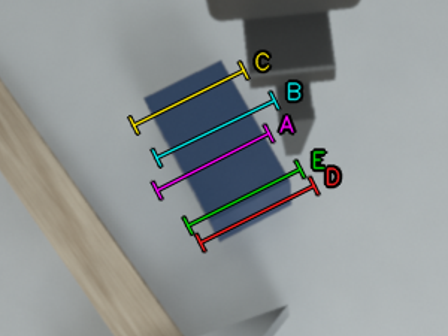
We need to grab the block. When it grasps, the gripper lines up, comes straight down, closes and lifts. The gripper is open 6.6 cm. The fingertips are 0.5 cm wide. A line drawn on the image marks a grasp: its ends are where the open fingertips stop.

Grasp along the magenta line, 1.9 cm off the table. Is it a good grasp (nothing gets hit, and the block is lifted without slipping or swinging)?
Yes.
